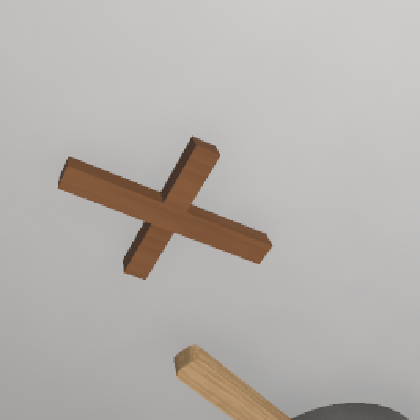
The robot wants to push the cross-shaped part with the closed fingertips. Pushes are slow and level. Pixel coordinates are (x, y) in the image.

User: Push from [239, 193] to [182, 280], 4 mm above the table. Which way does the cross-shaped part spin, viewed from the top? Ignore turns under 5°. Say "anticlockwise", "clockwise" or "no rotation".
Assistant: clockwise
